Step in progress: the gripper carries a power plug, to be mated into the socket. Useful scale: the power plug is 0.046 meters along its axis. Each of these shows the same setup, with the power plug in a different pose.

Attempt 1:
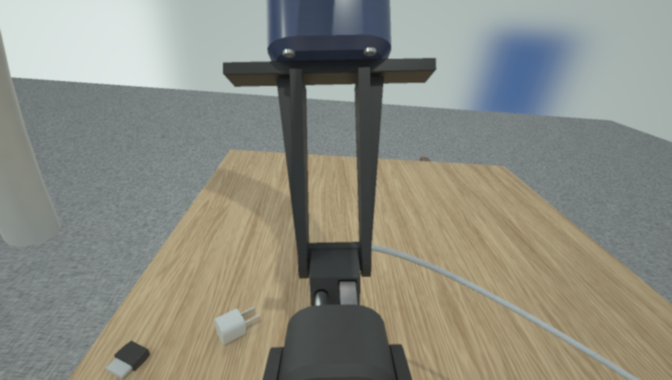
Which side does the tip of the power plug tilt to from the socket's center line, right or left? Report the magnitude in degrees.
0°

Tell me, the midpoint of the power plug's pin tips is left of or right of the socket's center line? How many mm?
0 mm

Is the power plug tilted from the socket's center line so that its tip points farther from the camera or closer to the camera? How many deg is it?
0°

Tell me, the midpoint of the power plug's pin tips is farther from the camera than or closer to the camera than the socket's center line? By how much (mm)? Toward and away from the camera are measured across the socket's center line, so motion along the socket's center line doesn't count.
0 mm

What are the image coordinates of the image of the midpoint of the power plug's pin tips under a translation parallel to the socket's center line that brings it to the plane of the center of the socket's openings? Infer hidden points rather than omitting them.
(335, 294)

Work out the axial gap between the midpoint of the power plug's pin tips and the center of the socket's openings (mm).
0 mm

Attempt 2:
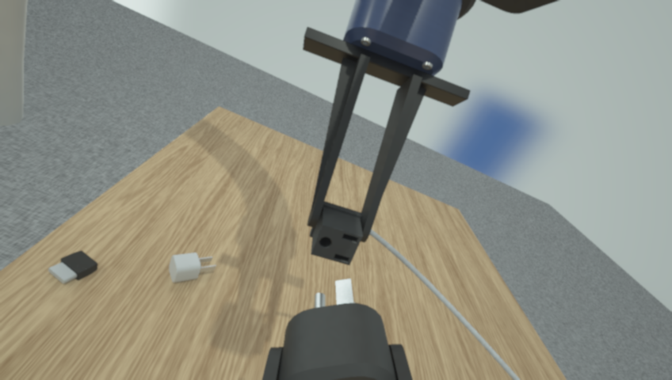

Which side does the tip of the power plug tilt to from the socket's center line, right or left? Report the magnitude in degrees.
left, 1°

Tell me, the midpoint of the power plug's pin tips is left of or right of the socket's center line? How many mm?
left, 2 mm

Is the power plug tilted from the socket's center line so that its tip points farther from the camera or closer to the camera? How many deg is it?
closer, 1°

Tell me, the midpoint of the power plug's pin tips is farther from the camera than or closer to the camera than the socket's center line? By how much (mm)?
farther, 5 mm

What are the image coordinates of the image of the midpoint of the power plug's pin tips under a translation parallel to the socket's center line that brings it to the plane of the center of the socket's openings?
(333, 253)

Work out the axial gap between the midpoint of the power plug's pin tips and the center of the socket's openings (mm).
30 mm

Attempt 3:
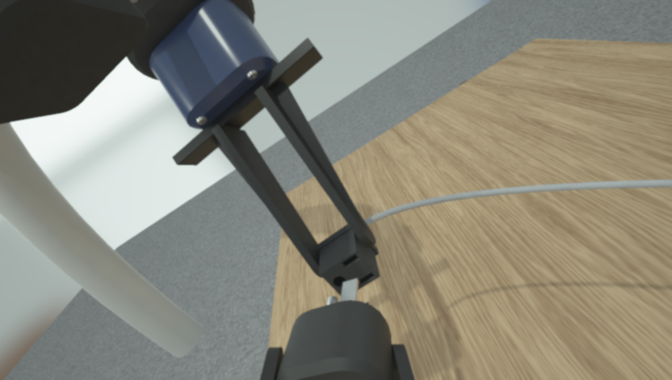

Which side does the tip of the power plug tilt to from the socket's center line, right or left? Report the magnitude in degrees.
right, 8°

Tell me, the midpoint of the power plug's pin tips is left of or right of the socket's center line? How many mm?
left, 2 mm

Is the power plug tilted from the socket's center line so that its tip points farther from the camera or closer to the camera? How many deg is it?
farther, 2°

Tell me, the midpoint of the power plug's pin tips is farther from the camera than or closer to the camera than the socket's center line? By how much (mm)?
0 mm

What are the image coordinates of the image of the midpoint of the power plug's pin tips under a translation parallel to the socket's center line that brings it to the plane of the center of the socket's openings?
(344, 276)

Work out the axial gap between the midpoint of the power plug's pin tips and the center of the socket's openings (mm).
13 mm

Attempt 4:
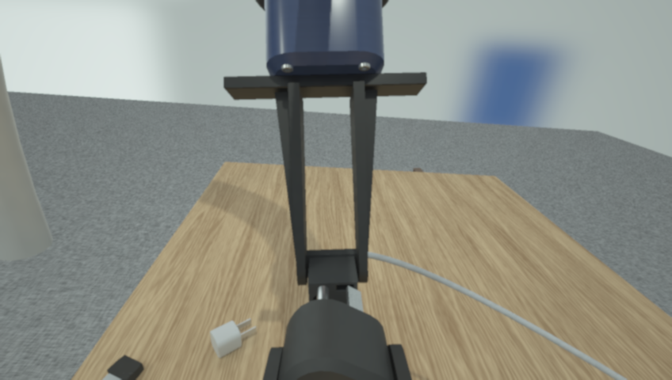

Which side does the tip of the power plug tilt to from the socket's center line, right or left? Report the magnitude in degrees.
right, 1°

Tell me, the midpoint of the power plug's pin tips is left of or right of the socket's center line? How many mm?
right, 1 mm

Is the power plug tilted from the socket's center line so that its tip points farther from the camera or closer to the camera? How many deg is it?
closer, 2°

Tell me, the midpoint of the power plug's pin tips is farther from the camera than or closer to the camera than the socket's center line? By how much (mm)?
closer, 4 mm

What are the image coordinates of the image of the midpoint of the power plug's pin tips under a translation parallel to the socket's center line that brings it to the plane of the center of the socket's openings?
(335, 292)

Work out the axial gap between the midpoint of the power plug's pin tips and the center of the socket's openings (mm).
2 mm

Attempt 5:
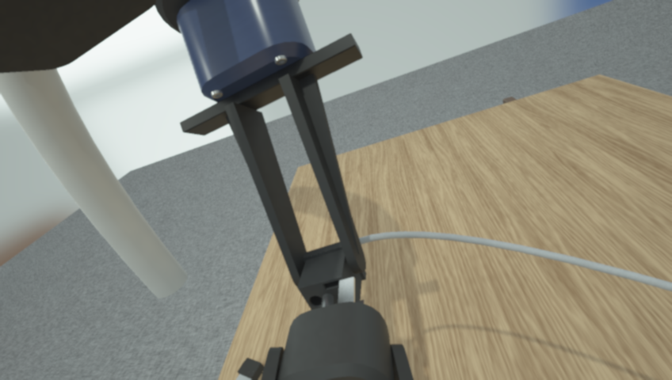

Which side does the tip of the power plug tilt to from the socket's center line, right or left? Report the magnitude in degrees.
left, 4°

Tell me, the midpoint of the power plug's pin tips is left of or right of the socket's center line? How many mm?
right, 5 mm

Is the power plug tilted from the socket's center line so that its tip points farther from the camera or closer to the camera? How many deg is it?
farther, 2°

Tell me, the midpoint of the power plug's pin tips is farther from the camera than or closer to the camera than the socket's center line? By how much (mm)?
closer, 5 mm

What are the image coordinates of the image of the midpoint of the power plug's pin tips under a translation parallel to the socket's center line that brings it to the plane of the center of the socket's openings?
(341, 292)

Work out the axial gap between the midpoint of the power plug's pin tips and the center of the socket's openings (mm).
1 mm

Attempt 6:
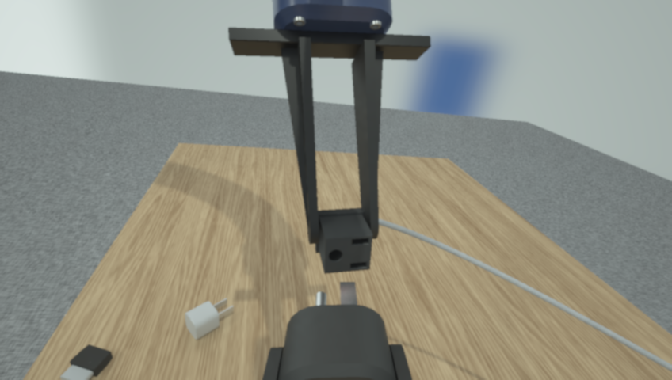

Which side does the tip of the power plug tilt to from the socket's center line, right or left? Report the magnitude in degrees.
right, 9°

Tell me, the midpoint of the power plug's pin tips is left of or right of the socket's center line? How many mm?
left, 11 mm

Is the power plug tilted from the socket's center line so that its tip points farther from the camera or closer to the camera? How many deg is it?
farther, 3°

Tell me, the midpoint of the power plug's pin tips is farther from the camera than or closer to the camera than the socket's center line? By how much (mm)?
farther, 9 mm

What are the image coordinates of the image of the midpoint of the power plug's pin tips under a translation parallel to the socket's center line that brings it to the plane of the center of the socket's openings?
(330, 278)

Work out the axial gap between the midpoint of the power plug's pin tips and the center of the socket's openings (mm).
11 mm

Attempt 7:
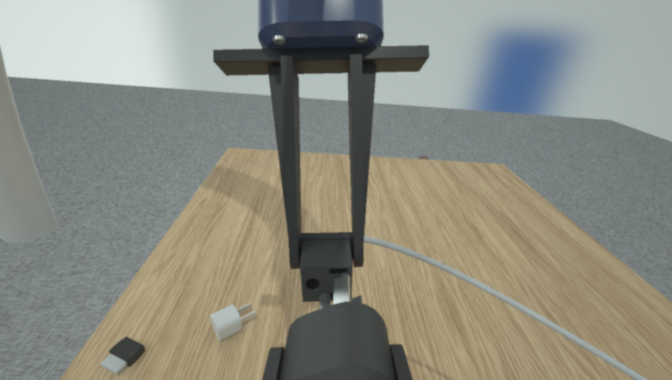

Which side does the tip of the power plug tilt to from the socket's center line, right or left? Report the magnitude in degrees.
right, 2°

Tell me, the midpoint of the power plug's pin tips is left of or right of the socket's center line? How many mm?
right, 5 mm

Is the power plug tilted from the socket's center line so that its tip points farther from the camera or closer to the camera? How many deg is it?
closer, 4°

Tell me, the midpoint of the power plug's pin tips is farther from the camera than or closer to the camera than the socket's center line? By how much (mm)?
farther, 3 mm

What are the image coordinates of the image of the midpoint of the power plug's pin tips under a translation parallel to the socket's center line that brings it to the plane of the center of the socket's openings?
(337, 290)

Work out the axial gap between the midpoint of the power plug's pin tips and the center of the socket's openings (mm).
1 mm

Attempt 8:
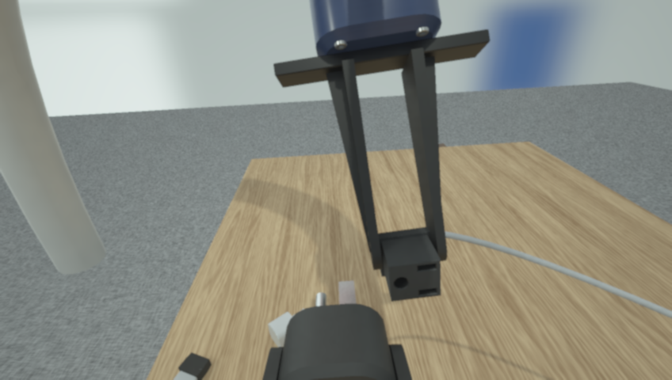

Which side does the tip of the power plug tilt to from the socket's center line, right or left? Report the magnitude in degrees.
0°

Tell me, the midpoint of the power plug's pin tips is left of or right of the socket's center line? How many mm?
left, 34 mm

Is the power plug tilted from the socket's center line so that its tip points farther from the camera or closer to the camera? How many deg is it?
0°

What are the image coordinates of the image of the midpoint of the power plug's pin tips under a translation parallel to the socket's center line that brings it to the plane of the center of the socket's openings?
(335, 294)

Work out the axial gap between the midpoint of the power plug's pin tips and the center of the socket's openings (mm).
0 mm
